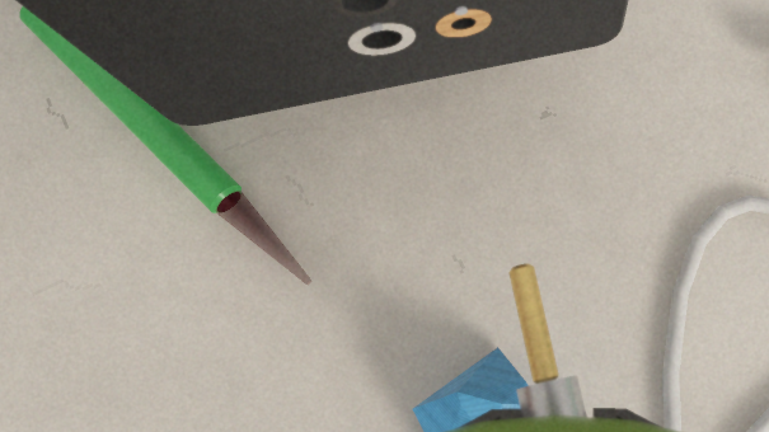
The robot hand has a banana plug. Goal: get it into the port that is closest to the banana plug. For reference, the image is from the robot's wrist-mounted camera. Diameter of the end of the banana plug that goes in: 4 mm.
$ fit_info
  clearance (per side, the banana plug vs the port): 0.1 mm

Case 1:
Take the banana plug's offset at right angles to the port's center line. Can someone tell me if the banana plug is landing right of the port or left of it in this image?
It's landing right of it.
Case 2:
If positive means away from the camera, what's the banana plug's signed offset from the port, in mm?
+1.0 mm
